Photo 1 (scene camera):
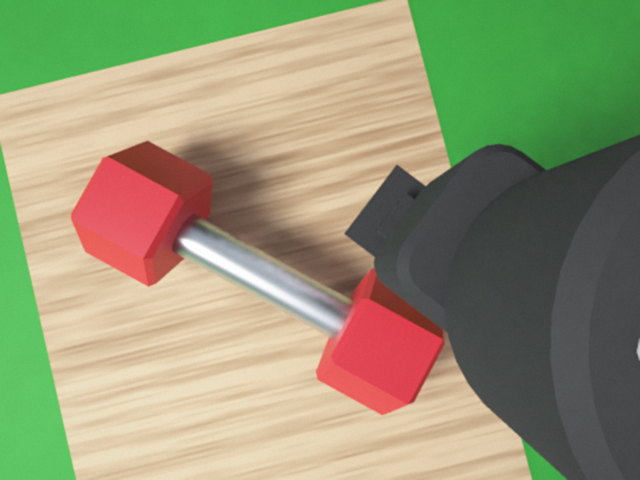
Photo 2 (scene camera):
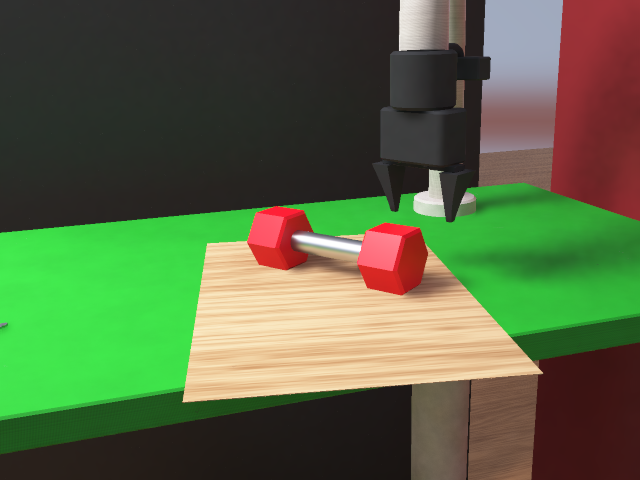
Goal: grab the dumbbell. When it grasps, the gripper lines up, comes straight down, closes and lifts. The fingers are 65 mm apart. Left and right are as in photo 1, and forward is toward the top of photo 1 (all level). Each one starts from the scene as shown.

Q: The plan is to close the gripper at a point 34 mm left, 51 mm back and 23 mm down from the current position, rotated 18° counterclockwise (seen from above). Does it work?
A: No.

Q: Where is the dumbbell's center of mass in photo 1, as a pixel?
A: (263, 276)

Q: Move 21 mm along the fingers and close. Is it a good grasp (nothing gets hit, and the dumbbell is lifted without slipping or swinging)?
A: No

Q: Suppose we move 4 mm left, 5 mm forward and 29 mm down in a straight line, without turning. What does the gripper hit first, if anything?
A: Nothing

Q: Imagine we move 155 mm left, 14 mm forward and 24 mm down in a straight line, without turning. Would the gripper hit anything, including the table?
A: Yes.

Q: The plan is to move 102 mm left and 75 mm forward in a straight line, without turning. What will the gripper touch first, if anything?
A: Nothing

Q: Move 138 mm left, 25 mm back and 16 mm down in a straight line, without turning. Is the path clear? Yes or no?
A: No

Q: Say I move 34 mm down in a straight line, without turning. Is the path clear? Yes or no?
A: Yes
